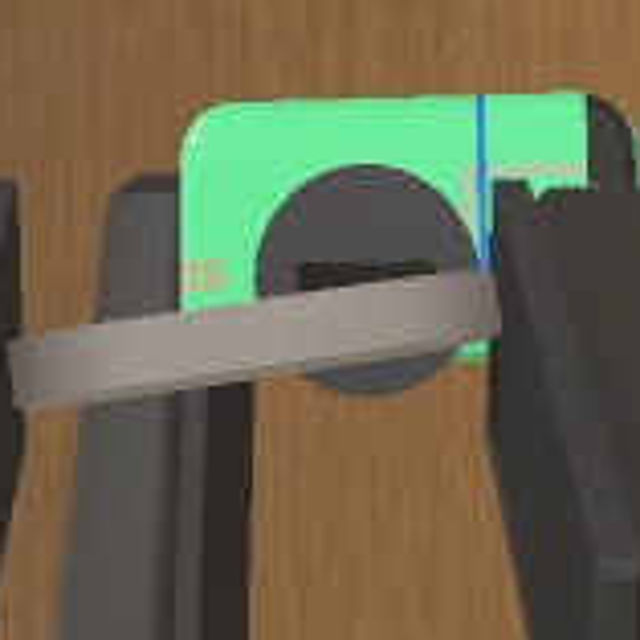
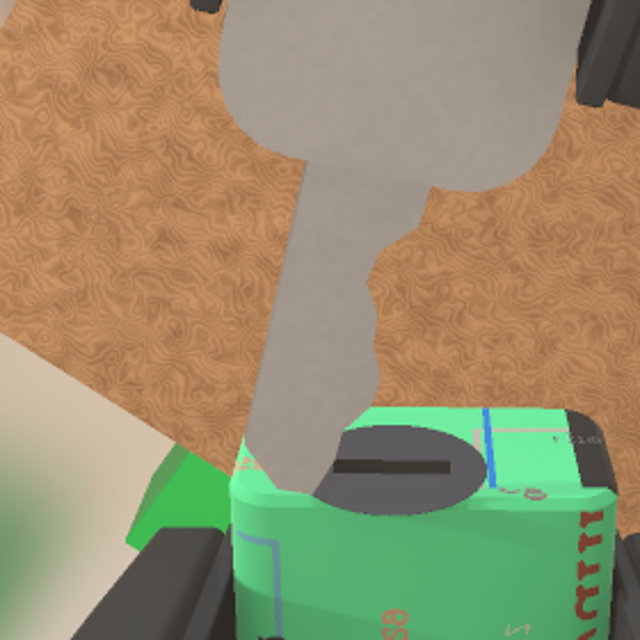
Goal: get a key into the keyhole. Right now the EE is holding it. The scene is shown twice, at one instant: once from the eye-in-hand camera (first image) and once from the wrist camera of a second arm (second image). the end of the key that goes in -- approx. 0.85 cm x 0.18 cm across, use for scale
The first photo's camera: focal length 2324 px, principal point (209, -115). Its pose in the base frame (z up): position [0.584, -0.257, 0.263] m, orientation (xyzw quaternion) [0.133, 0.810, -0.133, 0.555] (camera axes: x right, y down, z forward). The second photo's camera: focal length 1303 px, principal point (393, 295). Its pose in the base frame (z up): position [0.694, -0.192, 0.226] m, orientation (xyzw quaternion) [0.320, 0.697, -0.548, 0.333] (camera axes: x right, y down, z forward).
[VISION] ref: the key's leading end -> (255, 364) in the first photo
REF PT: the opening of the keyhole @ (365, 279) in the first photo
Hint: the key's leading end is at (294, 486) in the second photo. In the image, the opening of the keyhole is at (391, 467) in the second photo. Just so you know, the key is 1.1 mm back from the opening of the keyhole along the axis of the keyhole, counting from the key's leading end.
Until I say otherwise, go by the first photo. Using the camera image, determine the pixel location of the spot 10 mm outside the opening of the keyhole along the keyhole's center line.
(333, 276)

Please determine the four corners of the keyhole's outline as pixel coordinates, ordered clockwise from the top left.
(296, 262), (435, 261), (435, 297), (296, 298)

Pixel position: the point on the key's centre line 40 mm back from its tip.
(255, 339)

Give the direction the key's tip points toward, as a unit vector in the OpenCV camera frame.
[0.02, 0.23, 0.97]

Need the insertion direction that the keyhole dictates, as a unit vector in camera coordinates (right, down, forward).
[0.25, 0.18, 0.95]

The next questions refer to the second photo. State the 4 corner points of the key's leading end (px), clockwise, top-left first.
(276, 477), (310, 482), (312, 494), (277, 489)

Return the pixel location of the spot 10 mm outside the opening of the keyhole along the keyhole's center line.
(391, 345)

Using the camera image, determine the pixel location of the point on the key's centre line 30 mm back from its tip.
(391, 80)

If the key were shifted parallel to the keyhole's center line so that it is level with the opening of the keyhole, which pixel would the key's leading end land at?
(294, 499)

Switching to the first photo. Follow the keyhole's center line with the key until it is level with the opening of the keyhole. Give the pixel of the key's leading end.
(259, 363)

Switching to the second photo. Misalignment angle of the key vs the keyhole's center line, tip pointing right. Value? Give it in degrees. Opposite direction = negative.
-14

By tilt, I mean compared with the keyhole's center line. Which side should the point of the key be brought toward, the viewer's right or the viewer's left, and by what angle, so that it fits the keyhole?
The viewer's right, 14°

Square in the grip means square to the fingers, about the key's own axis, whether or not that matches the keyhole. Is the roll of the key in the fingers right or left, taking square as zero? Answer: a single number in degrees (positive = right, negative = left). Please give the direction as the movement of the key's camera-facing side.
8

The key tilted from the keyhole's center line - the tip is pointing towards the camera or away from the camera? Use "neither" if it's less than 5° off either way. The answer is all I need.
neither

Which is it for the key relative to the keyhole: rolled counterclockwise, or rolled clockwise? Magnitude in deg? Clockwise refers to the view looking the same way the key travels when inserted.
Counterclockwise, 8°

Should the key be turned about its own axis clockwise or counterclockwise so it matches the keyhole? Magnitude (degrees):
Clockwise, 8°

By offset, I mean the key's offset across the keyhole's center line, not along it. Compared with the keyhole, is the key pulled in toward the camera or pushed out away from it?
Pulled in

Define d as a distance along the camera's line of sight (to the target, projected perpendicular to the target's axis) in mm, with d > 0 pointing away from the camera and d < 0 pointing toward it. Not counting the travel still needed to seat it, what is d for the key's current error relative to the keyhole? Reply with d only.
-4.7

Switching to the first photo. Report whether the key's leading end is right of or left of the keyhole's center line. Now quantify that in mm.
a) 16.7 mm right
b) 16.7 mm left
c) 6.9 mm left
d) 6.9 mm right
c

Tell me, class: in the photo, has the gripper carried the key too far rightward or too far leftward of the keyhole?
It has carried it too far leftward.
